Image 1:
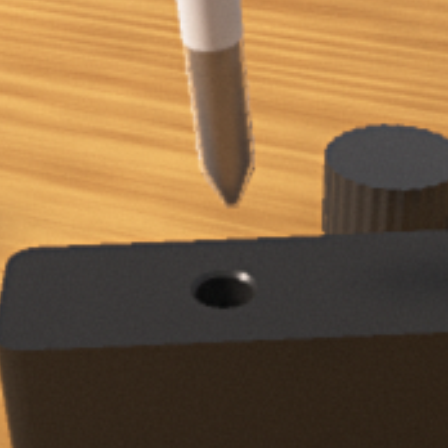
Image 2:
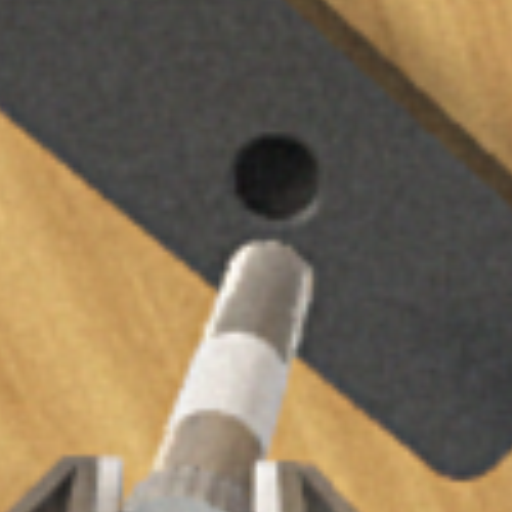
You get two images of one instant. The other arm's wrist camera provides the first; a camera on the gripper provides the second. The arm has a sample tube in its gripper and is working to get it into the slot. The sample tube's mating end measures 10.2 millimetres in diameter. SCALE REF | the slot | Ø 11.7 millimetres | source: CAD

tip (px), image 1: [232, 204]
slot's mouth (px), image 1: [224, 288]
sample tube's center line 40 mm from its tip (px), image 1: [210, 16]
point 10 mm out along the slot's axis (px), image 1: [223, 246]
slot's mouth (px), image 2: [277, 181]
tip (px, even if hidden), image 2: [279, 253]
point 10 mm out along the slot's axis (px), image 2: [279, 203]
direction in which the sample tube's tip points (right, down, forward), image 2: [0.11, -0.47, 0.88]
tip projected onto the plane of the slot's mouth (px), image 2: [274, 203]
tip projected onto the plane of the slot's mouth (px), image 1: [233, 295]
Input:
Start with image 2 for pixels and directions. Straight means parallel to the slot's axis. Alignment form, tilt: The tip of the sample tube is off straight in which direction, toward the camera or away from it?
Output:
The tip is off straight by 2° toward the camera.
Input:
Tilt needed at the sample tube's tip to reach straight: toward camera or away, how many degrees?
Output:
Away, 2°
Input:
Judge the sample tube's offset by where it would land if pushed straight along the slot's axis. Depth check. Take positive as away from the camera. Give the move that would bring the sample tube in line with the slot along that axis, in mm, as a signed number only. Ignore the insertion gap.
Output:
-3.0
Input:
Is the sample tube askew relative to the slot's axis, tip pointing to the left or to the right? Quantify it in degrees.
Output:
right, 9°
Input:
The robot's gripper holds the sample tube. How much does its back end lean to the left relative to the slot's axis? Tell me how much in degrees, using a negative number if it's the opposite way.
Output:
9
